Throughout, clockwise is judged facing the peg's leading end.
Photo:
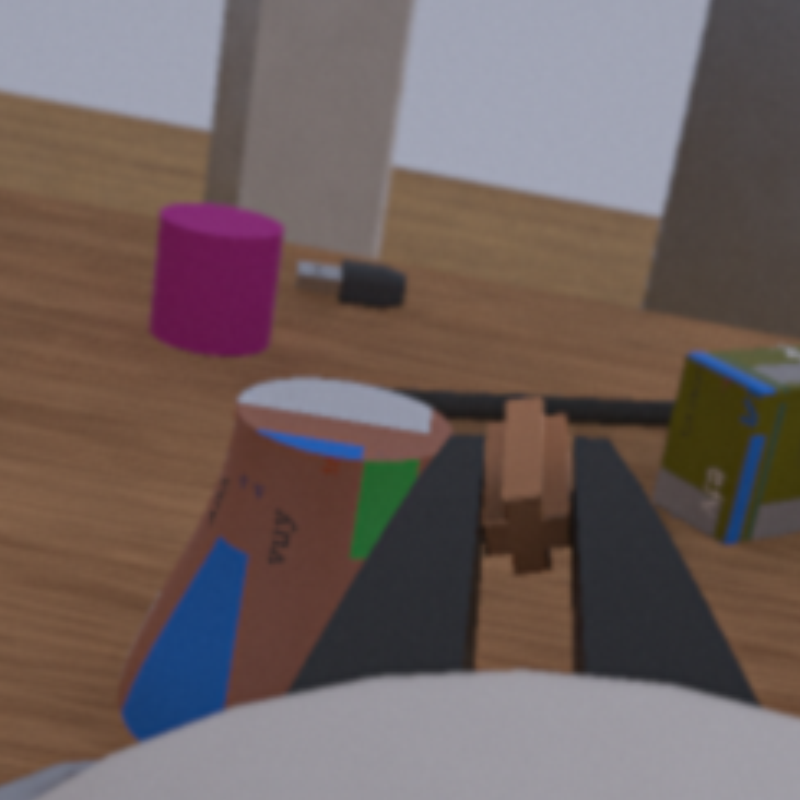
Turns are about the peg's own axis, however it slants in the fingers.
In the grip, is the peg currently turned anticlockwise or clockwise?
clockwise
